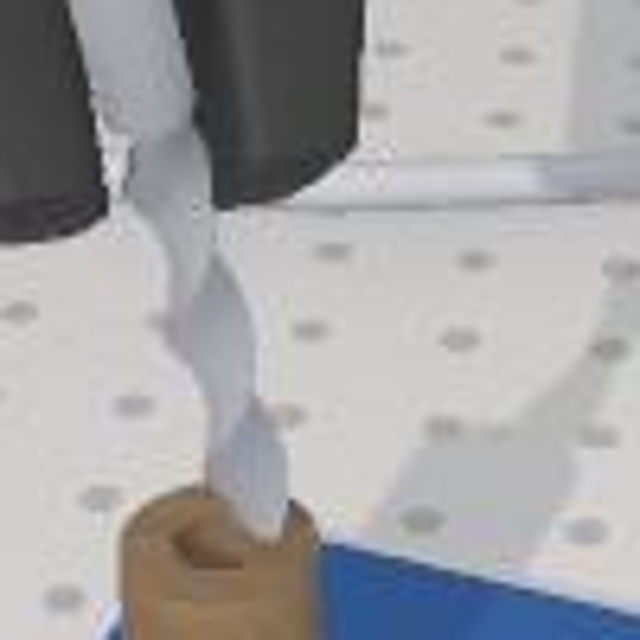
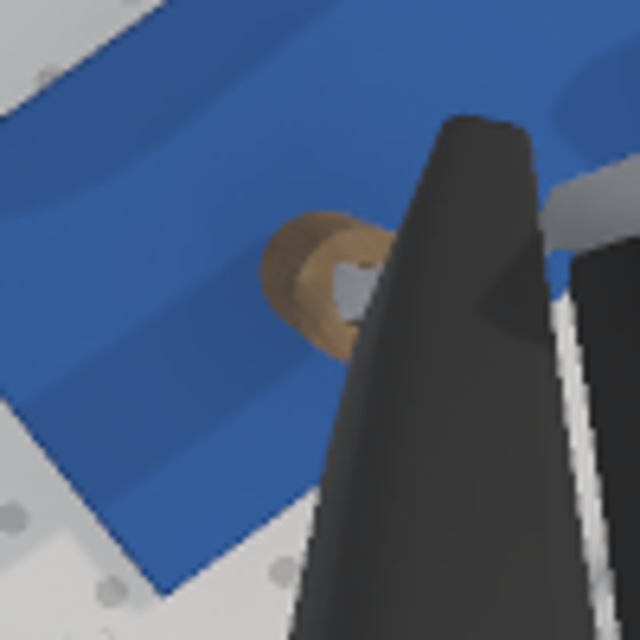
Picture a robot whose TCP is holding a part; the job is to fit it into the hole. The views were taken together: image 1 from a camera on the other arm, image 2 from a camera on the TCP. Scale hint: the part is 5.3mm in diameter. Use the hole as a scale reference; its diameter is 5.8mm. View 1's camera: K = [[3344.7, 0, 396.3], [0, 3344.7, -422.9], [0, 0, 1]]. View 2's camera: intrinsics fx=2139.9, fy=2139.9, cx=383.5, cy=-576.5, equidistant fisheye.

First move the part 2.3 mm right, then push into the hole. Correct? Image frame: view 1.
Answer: Not yet. That move goes the wrong way. Swing the part's tail end 8° right and 20° away from the camera, pivoting on its leading end. Move the part 2.3 mm left. Then push it straight in.
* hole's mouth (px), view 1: [218, 541]
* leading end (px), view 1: [255, 510]
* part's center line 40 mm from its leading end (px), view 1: [142, 85]
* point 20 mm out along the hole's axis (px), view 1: [209, 263]
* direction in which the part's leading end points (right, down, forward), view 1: [0.13, 0.76, 0.64]
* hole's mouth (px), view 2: [366, 296]
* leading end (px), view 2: [344, 291]
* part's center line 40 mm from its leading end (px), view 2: [585, 213]
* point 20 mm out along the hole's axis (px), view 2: [411, 321]
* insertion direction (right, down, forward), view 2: [-0.19, 0.29, 0.94]
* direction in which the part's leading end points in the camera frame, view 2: [-0.45, 0.48, 0.76]
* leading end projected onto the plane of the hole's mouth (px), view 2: [340, 288]
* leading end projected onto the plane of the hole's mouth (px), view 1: [256, 535]

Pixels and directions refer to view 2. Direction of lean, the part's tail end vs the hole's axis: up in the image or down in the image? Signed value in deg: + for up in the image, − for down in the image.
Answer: 13

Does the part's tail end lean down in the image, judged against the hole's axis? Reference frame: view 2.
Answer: no
